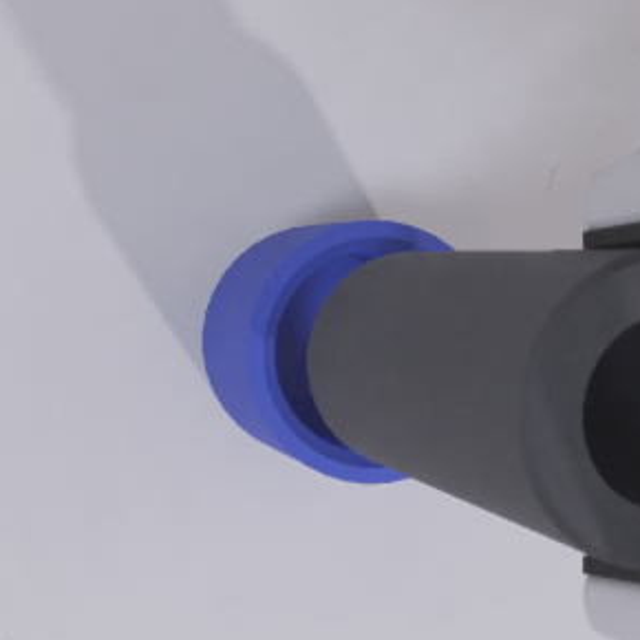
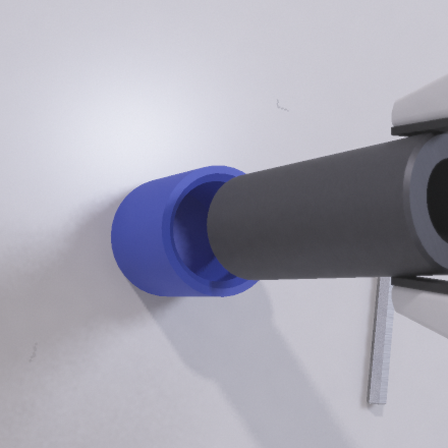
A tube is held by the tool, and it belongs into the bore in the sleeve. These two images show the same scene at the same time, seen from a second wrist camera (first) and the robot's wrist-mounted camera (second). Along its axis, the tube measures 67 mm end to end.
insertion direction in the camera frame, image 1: [-0.44, -0.09, 0.89]
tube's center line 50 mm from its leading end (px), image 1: (584, 395)
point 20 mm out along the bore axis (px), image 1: (427, 363)
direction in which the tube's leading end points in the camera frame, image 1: [-0.45, -0.10, 0.89]
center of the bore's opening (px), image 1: (379, 353)
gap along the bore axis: 14.7 mm
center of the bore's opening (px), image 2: (223, 230)
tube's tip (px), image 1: (413, 360)
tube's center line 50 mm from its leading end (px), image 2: (391, 209)
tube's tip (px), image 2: (254, 226)
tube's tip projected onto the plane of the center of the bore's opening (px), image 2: (224, 230)
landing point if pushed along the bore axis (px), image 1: (378, 353)
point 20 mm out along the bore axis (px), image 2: (266, 225)
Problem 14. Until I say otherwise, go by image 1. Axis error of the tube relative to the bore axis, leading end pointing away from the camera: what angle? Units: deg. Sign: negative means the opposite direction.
-0.2
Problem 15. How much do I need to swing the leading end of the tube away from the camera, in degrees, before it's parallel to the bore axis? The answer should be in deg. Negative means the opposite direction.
0.2
